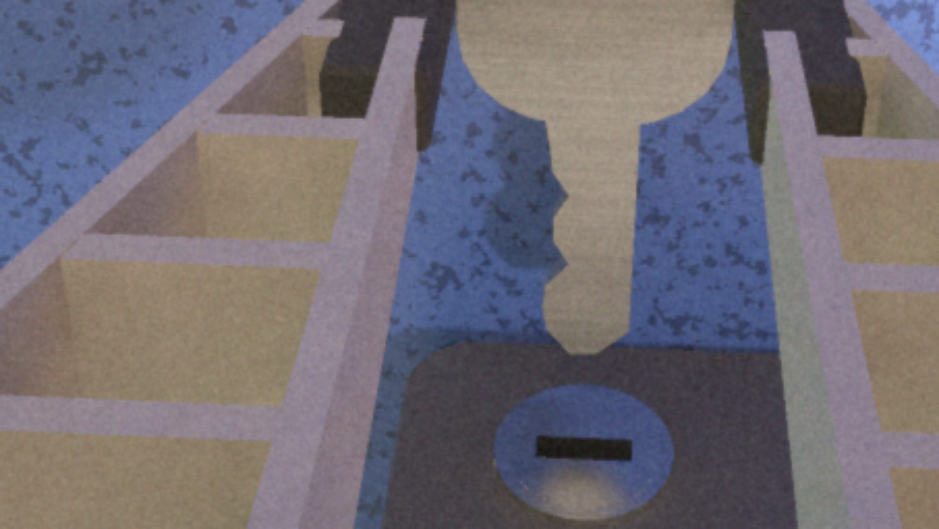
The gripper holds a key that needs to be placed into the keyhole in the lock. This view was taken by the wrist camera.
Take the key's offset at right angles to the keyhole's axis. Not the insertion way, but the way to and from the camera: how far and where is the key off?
5 mm too far from the camera
